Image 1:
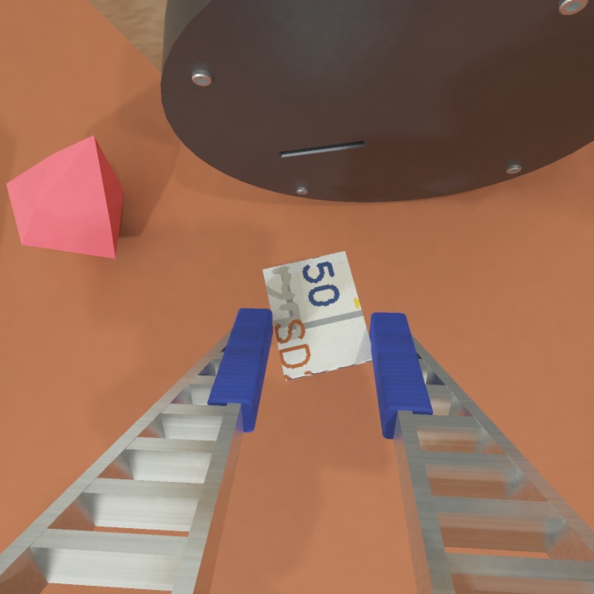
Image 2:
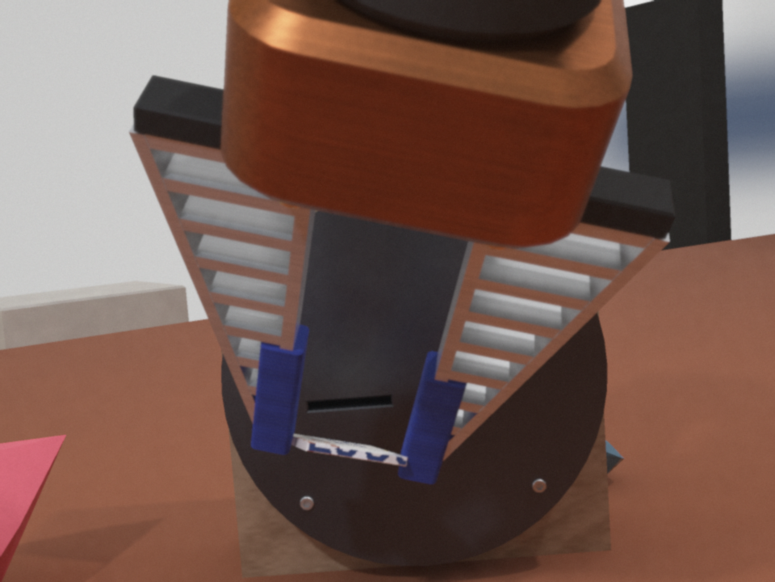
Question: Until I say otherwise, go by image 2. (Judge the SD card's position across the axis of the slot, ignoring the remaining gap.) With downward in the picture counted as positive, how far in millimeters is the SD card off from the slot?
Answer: +3 mm
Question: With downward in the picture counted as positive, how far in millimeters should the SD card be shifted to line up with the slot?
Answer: -3 mm
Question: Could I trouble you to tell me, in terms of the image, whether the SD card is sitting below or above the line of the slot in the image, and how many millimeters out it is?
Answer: Below, 3 mm
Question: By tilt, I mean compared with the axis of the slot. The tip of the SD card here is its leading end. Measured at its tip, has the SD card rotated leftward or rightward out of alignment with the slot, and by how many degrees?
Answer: Leftward, 16.1°
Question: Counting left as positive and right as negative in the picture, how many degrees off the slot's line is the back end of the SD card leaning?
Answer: -16.1°
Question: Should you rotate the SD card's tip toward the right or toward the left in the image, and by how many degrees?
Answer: Toward the right, 16.1°
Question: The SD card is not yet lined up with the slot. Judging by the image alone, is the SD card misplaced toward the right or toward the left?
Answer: Toward the left
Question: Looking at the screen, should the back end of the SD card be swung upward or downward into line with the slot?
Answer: downward
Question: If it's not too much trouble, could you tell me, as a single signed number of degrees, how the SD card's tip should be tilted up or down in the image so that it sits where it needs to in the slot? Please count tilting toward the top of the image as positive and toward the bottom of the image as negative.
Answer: +9.7°
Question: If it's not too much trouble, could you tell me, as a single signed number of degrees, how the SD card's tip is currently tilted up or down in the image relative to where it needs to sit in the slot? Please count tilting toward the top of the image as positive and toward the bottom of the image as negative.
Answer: -9.7°
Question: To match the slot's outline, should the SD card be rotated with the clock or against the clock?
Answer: against
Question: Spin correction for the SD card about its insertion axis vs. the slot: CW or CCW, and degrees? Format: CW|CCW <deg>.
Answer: CCW 15.7
